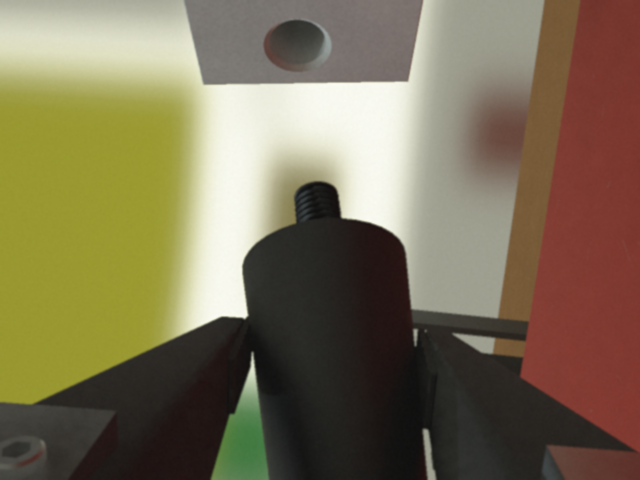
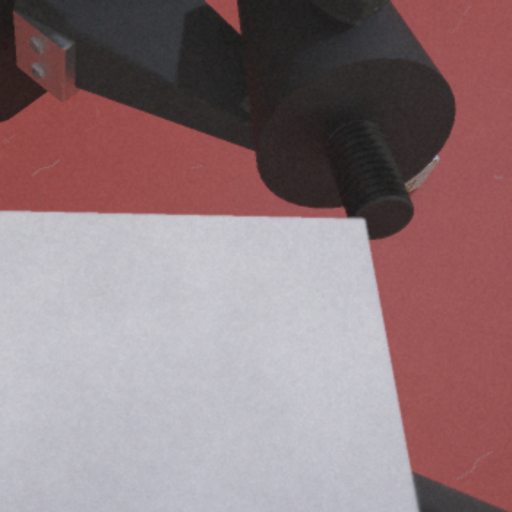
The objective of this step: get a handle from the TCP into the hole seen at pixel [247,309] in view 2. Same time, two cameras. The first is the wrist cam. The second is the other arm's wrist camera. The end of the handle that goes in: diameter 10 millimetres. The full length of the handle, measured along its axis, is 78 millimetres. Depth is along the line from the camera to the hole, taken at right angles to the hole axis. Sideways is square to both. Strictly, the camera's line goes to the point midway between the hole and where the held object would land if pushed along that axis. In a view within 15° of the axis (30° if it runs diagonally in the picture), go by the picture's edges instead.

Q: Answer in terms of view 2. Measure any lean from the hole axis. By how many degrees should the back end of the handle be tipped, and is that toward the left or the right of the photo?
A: 6.2°, toward the right.
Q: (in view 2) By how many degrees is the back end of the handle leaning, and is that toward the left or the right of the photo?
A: 6.2°, toward the left.
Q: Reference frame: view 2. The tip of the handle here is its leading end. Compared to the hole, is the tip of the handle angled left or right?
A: Right.
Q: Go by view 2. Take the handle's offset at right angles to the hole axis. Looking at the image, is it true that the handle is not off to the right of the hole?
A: No
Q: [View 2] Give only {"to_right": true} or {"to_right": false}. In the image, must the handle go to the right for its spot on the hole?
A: {"to_right": false}
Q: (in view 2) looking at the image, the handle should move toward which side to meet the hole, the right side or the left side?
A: the left side
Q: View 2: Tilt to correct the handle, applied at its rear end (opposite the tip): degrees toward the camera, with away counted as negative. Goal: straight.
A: 2.3°
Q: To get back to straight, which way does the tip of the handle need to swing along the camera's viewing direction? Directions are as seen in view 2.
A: Away from the camera
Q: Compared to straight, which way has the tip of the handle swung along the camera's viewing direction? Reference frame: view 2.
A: Toward the camera
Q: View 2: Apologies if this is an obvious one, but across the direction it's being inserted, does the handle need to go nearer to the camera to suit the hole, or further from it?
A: nearer
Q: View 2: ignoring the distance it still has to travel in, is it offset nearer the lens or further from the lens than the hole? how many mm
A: further from the lens, 10.6 mm
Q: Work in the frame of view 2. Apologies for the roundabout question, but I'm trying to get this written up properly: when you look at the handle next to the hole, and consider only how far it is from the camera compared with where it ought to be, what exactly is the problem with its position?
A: It's too far from the camera
